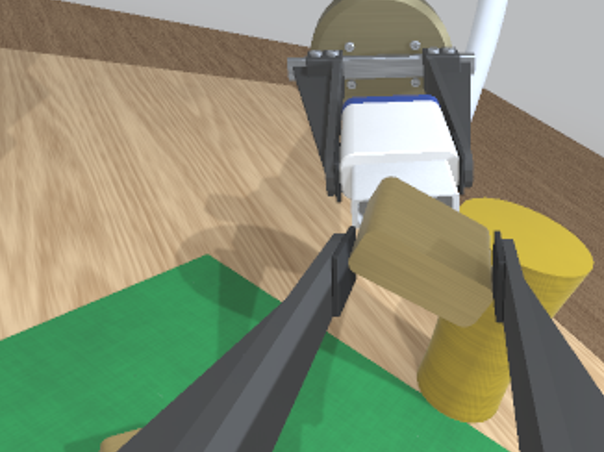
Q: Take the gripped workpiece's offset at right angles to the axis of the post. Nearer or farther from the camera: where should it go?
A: nearer
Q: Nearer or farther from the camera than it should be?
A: farther
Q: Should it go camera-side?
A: Yes.
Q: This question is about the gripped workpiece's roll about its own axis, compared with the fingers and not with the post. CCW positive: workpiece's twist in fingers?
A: -31°
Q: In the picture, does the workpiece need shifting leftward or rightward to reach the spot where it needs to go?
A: It needs shifting leftward.
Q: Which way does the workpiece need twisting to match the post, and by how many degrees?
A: Counterclockwise, 31°
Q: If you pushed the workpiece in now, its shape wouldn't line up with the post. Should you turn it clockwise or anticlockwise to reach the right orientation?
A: Turn it anticlockwise.
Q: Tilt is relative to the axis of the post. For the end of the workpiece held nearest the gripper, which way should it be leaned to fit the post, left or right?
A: right
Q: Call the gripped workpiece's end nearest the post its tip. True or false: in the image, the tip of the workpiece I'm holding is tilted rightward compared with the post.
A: True
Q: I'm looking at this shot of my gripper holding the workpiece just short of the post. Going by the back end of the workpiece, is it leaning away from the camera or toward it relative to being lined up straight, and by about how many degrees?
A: Toward the camera, 3°
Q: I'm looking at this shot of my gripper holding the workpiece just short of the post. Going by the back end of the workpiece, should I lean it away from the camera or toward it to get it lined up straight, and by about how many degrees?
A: Away from the camera, 3°
